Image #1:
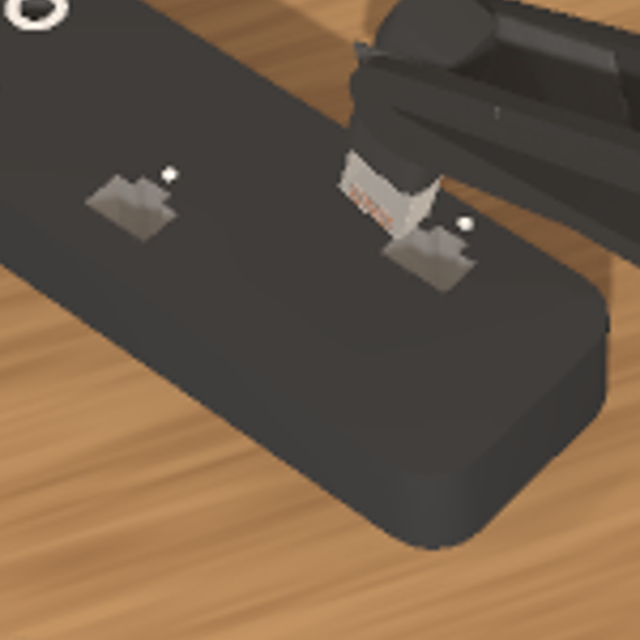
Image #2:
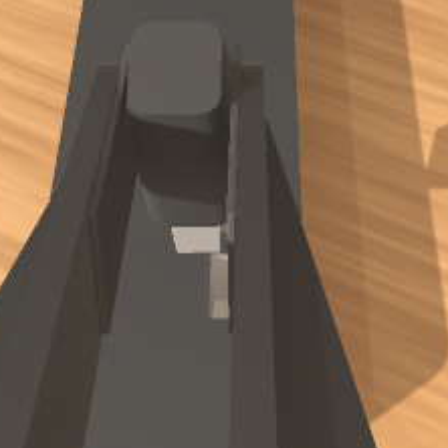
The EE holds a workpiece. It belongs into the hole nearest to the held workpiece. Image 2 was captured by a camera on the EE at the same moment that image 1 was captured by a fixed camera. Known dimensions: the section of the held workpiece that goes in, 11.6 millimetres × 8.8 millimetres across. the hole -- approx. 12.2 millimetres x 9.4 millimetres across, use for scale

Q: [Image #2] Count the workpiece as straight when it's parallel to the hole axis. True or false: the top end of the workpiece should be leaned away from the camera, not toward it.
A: True
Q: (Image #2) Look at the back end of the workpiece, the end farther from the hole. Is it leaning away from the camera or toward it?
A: Toward it
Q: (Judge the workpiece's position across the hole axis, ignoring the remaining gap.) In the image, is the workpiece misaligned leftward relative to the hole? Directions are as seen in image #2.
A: Yes
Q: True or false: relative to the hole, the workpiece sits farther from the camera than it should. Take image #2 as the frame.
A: True
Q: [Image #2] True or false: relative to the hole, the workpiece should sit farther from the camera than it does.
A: False
